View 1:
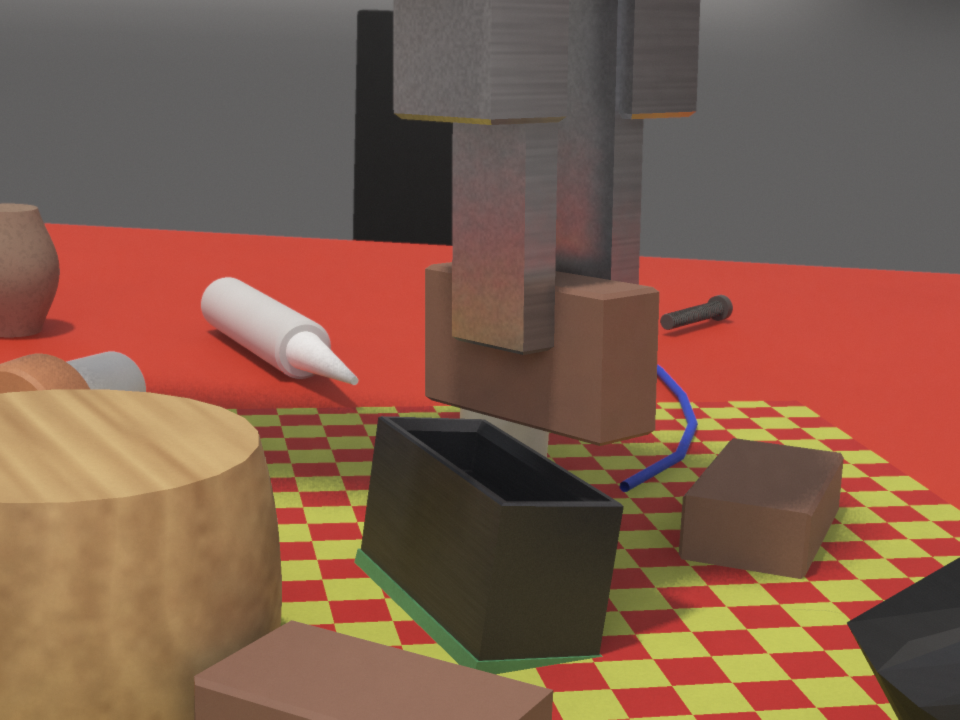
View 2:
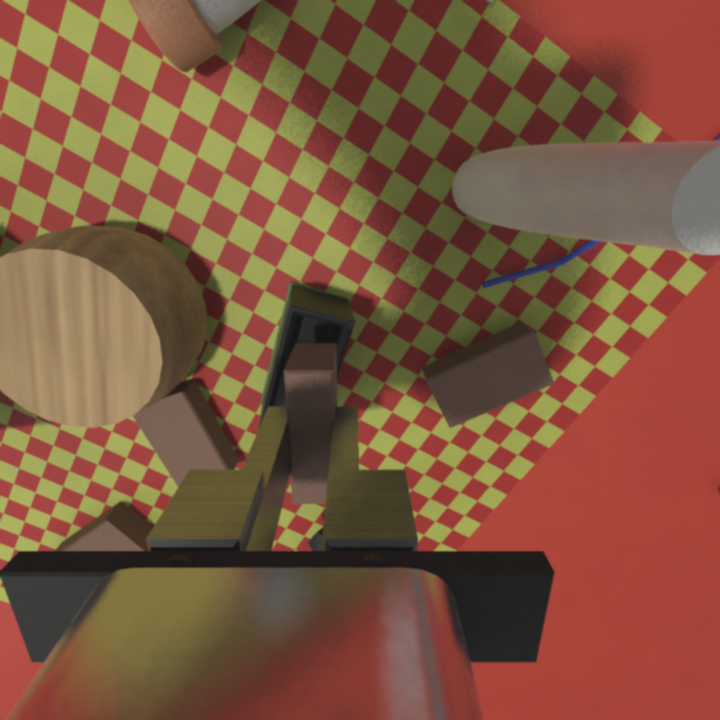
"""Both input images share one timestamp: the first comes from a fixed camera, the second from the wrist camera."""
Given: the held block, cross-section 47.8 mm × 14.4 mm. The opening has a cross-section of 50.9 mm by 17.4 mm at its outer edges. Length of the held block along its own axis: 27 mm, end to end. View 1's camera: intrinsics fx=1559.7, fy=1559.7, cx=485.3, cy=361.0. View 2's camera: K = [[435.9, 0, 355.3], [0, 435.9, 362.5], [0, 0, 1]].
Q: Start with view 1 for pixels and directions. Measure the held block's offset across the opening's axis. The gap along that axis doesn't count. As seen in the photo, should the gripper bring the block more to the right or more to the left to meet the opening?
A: It should bring it more to the left.
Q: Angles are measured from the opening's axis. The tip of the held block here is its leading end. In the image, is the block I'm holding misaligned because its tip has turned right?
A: Yes
